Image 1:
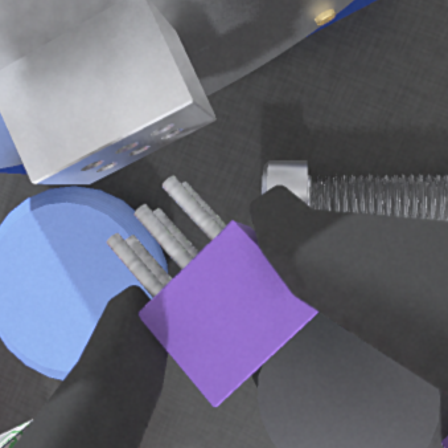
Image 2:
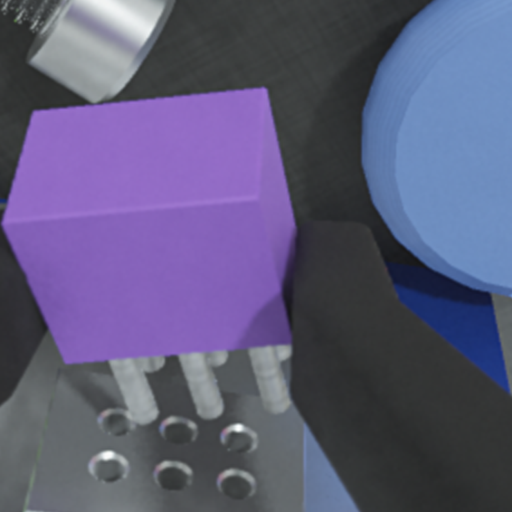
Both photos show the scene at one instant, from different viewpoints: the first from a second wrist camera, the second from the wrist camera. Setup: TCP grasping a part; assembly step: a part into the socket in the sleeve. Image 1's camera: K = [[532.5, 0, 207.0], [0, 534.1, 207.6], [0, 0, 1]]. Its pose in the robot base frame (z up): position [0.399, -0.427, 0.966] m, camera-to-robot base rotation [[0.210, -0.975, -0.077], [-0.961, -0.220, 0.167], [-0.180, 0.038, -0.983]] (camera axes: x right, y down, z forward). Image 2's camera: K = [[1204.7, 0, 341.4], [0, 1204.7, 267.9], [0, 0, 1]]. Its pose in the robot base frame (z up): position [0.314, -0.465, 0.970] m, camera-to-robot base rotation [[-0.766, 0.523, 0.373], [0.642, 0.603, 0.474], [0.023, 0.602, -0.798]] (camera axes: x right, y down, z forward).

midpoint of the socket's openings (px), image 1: (133, 149)
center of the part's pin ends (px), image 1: (147, 212)
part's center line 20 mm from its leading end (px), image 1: (212, 284)
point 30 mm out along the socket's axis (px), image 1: (194, 283)
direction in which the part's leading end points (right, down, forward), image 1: [-0.66, -0.71, 0.25]
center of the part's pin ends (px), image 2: (213, 382)
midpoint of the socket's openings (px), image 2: (176, 452)
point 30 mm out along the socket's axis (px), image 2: (211, 268)
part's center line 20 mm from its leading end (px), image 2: (176, 269)
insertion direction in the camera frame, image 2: [-0.21, 0.78, 0.58]
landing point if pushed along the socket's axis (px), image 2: (197, 455)
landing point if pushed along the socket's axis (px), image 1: (121, 155)
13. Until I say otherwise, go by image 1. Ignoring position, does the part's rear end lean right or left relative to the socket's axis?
right
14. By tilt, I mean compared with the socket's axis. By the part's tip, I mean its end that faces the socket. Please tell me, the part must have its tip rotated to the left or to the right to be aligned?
To the right.
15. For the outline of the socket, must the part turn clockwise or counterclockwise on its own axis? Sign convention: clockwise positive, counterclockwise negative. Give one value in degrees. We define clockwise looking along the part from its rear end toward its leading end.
-1
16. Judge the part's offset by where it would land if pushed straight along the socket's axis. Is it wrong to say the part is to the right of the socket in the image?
Yes
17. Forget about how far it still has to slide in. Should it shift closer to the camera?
Yes
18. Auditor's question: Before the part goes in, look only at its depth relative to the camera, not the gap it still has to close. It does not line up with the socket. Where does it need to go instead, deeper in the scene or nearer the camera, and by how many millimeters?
Nearer the camera, 0.8 mm
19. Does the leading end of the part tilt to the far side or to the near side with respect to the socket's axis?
far side
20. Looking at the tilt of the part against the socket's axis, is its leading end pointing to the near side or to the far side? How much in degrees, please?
far side, 14°
